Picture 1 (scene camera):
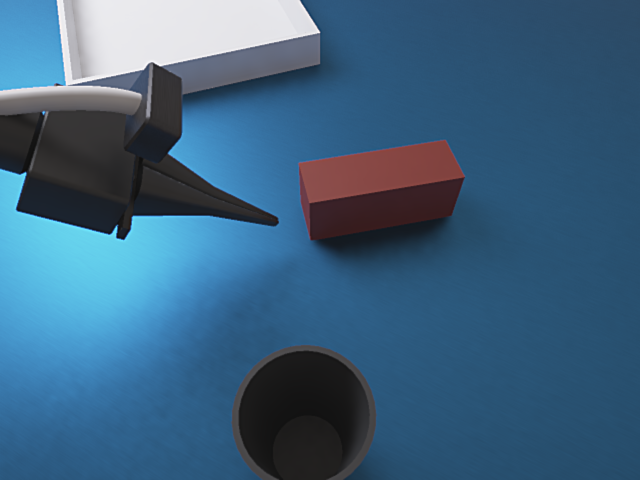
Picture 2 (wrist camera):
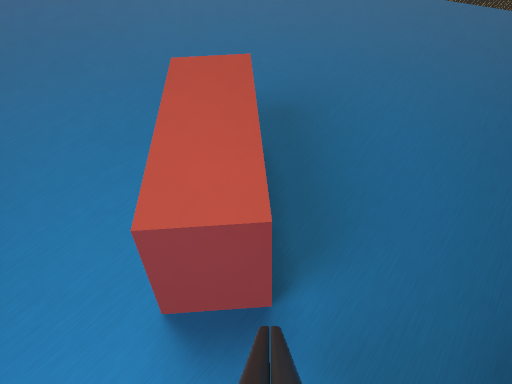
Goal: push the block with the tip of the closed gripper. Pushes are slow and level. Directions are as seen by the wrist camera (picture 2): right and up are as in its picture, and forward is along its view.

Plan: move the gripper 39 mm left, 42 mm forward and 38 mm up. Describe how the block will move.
It slides, and turns clockwise by about 15° (seen from above).

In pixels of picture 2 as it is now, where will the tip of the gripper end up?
[175, 208]

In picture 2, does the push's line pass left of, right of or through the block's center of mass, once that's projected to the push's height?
Left of it

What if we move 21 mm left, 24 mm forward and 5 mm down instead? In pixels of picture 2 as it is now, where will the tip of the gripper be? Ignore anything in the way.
[212, 322]

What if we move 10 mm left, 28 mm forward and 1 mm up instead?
[241, 305]
